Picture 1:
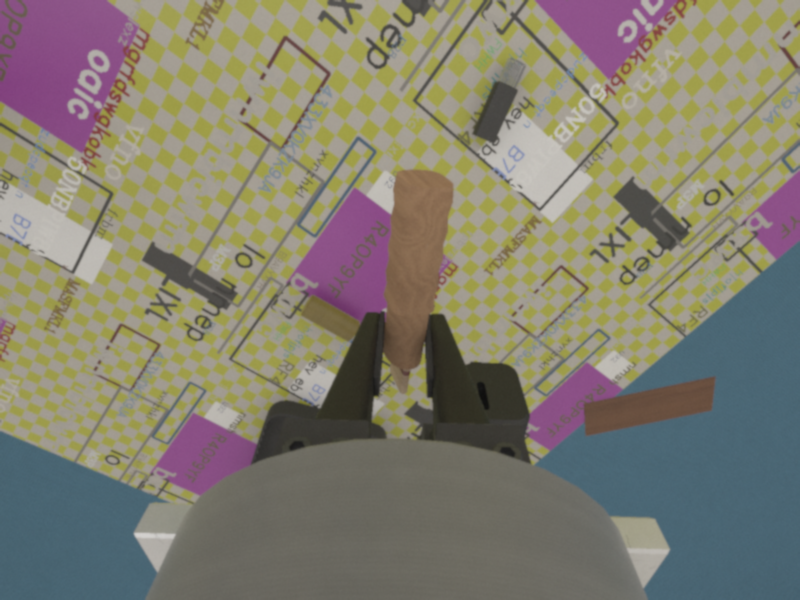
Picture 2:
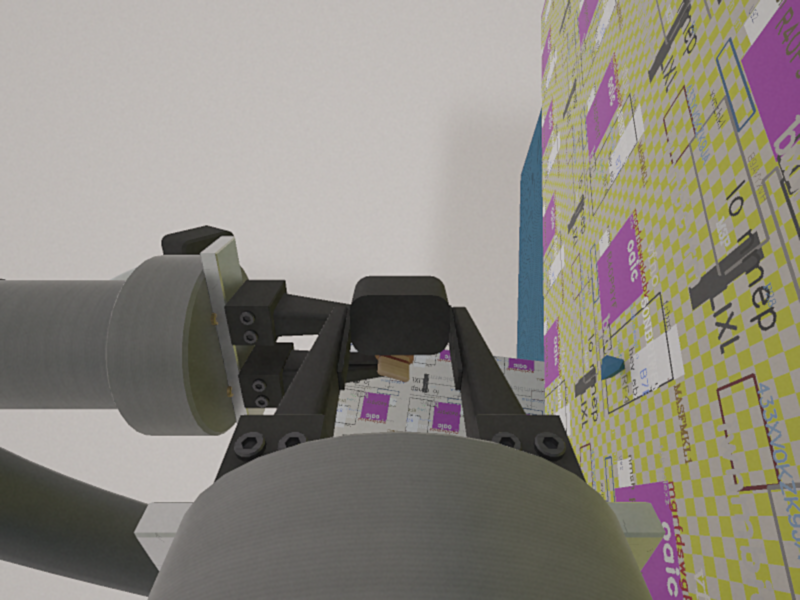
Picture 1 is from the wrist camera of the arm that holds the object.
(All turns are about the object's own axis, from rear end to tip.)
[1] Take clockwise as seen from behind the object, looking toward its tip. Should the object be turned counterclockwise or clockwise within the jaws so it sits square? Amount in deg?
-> Clockwise, 20.8°

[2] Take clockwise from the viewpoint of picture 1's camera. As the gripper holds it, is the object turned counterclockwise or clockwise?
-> Counterclockwise
